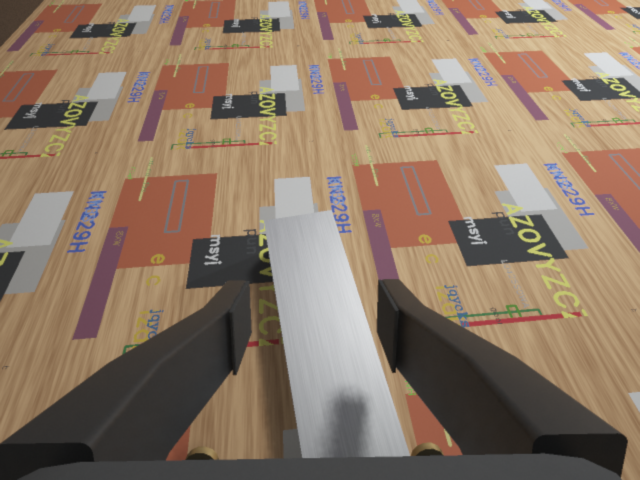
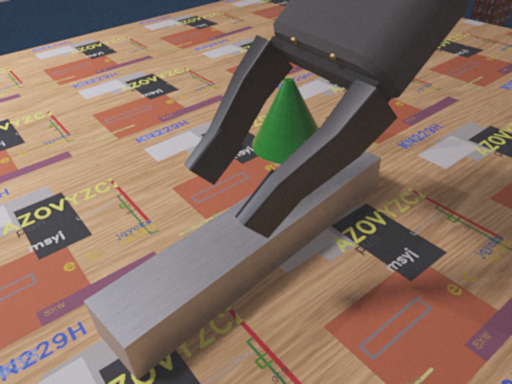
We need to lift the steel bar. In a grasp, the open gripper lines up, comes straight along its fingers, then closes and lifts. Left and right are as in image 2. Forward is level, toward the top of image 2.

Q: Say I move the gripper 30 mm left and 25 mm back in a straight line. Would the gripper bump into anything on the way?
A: No.
